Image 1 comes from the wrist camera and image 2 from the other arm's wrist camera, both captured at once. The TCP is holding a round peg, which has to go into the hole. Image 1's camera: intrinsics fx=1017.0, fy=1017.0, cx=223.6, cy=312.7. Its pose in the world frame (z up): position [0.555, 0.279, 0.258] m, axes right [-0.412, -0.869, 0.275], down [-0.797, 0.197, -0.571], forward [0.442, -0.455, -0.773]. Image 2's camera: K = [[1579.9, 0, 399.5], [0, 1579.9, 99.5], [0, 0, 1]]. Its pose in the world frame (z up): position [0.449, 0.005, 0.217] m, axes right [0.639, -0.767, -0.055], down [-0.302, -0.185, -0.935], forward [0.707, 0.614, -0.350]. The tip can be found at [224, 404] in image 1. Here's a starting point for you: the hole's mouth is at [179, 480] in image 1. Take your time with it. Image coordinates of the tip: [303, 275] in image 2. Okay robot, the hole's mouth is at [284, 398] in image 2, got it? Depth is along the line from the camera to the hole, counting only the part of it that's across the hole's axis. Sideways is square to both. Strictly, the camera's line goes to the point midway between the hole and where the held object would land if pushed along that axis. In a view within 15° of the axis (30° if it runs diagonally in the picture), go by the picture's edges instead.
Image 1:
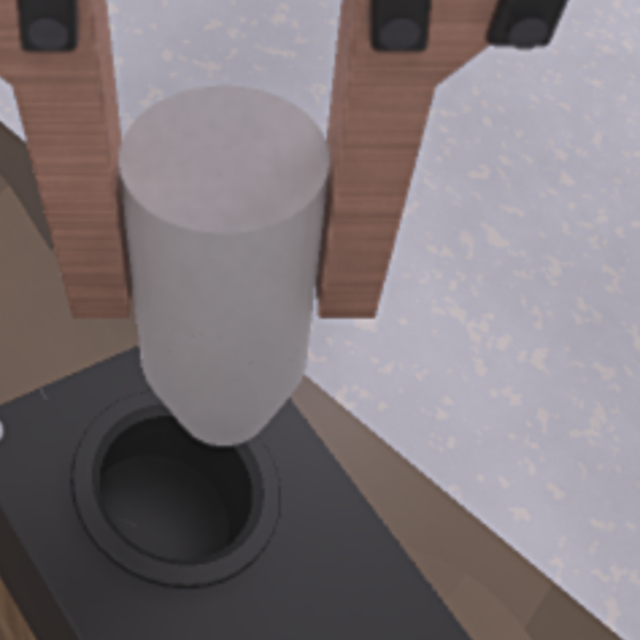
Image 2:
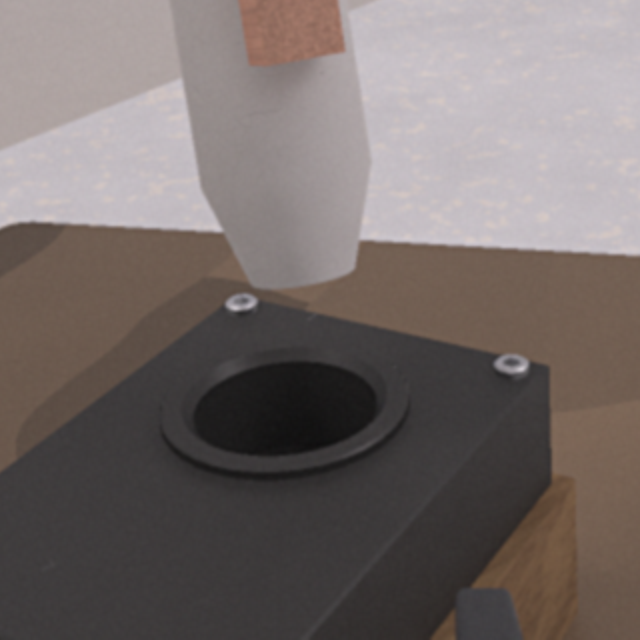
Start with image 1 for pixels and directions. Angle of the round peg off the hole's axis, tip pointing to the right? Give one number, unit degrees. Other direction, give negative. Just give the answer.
+15
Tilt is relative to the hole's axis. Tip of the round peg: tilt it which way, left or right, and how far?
15° to the left
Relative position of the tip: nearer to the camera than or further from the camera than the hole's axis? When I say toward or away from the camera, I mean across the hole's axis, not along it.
Further
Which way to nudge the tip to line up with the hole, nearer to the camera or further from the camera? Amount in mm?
Nearer, 5 mm
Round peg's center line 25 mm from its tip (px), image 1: [224, 331]
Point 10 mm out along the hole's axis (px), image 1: [191, 459]
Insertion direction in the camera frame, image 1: [-0.27, 0.57, 0.77]
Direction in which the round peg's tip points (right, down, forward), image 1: [0.00, 0.61, 0.79]
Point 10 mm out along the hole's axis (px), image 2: [280, 351]
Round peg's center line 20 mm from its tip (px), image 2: [285, 167]
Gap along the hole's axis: 26 mm
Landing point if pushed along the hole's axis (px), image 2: [313, 398]
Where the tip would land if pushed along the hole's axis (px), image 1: [192, 462]
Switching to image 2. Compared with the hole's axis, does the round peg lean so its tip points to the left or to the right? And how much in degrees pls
Right, 4 deg
